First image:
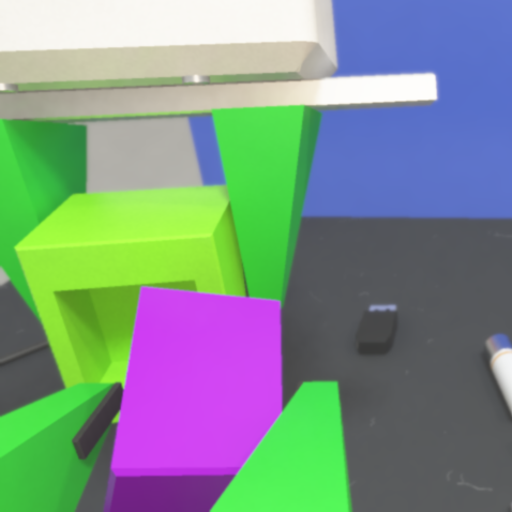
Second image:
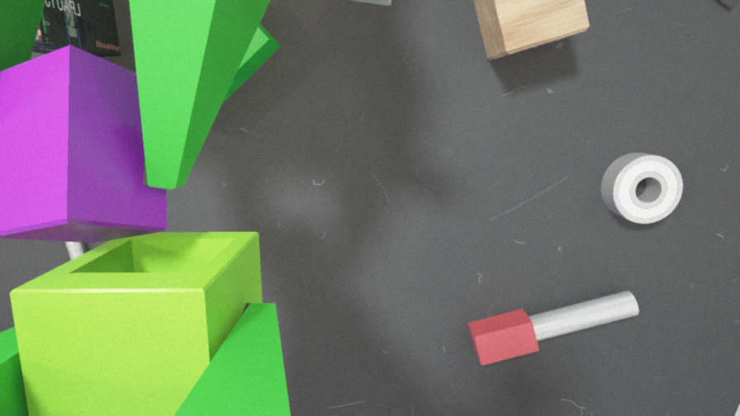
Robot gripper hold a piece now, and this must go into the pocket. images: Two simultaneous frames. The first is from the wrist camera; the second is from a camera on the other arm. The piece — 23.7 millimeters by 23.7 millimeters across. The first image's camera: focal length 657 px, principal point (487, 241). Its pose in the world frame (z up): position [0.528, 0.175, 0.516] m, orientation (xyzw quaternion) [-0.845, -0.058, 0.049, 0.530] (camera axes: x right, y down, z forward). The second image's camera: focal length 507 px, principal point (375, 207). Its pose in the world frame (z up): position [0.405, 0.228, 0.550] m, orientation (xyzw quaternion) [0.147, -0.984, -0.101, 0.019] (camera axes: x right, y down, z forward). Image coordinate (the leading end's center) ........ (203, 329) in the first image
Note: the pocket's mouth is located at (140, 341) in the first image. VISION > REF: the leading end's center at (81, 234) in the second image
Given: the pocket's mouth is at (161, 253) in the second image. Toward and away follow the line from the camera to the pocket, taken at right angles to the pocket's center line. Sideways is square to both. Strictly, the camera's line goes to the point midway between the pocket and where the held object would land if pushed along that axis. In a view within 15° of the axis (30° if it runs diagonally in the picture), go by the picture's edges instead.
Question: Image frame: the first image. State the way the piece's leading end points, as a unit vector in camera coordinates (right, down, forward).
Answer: [-0.22, -0.71, 0.66]
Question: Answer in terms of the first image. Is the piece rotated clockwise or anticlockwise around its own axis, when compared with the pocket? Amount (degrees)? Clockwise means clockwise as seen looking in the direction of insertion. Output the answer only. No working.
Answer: 22° clockwise
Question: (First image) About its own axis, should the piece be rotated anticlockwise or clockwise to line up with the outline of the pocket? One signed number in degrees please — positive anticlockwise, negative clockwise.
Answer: 22
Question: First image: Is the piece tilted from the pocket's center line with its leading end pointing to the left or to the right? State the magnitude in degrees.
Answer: 15° left
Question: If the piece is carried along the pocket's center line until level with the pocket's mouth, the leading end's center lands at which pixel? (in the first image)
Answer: (209, 313)
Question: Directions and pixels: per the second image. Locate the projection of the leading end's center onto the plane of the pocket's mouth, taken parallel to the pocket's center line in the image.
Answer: (84, 260)
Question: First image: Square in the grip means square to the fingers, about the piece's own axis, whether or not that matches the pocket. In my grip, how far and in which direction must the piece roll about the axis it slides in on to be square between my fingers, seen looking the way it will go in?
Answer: 25° counterclockwise
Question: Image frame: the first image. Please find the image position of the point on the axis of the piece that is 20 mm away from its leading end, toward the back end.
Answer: (195, 422)
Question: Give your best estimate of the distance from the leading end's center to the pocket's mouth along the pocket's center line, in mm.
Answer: 5.8
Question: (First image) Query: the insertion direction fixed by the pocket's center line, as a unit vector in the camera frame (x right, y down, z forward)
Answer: [-0.15, -0.43, 0.89]
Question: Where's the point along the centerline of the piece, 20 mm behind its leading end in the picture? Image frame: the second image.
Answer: (82, 143)
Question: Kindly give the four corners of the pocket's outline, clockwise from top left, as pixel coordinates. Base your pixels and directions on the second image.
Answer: (68, 273), (131, 239), (235, 238), (199, 272)
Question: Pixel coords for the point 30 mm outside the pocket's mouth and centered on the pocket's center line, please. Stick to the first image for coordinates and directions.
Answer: (82, 446)
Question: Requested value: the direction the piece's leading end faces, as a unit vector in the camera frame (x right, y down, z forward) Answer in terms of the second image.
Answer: [0.08, 0.98, -0.16]
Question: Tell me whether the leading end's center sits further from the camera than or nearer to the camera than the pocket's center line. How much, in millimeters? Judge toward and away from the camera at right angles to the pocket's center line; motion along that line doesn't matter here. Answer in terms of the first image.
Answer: 11.8 mm nearer
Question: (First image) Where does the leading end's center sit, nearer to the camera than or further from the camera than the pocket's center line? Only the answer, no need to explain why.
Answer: Nearer
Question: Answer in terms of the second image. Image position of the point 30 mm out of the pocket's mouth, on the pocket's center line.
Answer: (148, 117)
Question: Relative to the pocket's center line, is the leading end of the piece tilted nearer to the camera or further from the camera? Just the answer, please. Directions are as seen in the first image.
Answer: Nearer
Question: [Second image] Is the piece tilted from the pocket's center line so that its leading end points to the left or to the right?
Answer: Left
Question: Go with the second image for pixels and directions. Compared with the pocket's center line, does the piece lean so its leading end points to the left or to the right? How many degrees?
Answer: 5° left
